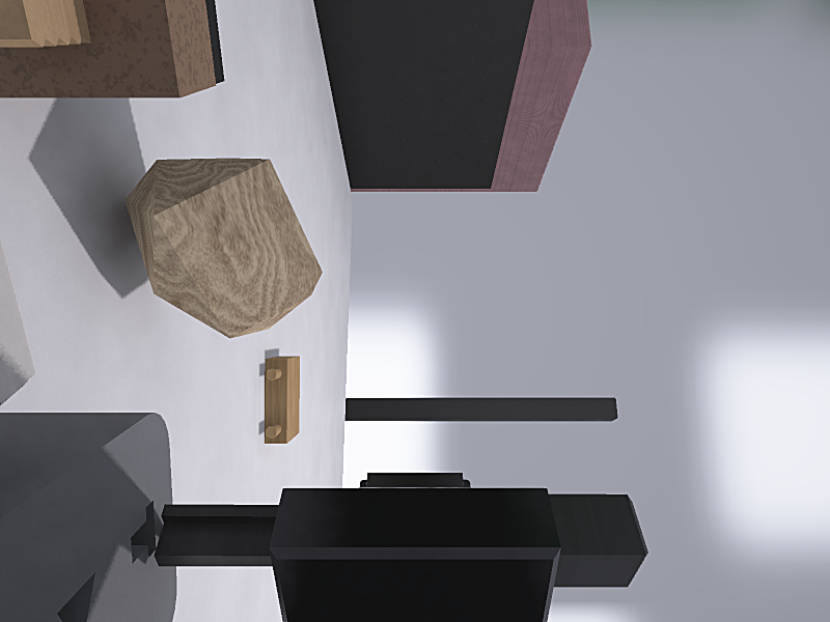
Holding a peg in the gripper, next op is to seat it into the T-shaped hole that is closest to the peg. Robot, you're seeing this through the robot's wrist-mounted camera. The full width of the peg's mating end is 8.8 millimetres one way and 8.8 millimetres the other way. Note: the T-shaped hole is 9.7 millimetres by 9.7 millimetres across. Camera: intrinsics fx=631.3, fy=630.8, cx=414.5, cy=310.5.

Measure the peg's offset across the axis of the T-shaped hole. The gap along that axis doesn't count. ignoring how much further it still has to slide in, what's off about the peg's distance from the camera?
it's too far
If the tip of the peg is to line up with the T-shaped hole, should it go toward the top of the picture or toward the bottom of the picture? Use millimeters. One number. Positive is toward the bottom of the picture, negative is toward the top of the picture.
-0.2
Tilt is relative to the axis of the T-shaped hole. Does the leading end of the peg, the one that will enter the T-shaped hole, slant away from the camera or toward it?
toward
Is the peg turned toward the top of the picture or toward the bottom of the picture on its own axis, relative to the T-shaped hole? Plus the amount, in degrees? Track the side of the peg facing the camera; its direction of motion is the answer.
down, 34 deg
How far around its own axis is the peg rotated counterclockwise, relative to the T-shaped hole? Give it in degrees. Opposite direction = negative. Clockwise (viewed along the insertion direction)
34
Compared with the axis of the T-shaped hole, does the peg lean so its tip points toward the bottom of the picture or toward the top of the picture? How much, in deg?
0 deg
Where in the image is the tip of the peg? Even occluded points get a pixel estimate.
(163, 538)
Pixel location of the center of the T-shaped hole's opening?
(143, 537)
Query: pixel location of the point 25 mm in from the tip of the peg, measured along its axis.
(299, 539)
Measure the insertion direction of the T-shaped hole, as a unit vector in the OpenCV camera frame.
[-1.00, 0.00, 0.00]
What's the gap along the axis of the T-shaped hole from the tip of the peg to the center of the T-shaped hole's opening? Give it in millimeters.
2.0 mm
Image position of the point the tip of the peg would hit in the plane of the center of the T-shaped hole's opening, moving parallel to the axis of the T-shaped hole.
(152, 538)
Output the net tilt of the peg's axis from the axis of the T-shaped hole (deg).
3 deg
